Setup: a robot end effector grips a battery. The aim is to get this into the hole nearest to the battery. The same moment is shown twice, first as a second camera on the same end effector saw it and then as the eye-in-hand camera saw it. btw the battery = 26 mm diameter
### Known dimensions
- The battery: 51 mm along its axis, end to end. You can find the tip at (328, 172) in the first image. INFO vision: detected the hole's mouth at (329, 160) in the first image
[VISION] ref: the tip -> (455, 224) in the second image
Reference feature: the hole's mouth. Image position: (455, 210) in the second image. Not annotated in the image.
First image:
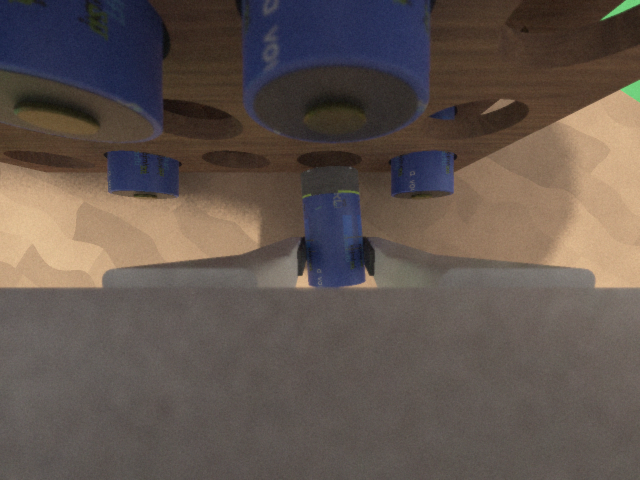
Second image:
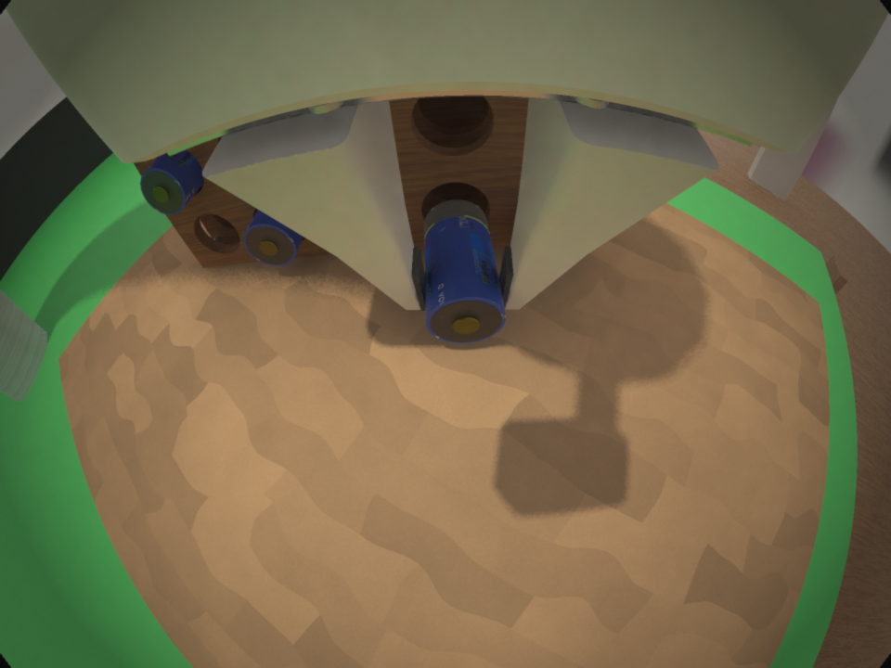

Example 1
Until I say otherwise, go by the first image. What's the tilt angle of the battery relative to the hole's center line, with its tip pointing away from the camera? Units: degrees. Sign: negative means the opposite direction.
1
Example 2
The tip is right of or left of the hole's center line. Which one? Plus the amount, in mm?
0 mm
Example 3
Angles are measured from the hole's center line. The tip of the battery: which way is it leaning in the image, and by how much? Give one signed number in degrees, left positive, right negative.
4°
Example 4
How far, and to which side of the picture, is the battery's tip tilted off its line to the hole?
4° to the left
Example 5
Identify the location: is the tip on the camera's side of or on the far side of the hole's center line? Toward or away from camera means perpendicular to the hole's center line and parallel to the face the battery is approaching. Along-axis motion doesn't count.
Far side
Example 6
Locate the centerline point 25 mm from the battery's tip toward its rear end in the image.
(333, 227)
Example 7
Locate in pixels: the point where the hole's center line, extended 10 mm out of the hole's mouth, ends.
(329, 183)
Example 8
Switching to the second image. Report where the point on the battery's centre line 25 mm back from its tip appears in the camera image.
(460, 267)
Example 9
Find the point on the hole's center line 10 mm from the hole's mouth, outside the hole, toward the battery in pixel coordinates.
(455, 225)
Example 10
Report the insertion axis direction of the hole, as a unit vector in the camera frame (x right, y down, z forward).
[0.02, -0.85, 0.53]
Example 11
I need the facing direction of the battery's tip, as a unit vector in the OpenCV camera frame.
[-0.05, -0.84, 0.54]
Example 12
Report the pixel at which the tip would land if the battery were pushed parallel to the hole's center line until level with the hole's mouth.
(455, 217)
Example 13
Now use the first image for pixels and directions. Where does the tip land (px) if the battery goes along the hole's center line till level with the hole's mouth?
(328, 163)
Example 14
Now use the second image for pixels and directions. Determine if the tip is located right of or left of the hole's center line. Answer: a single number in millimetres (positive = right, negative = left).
0
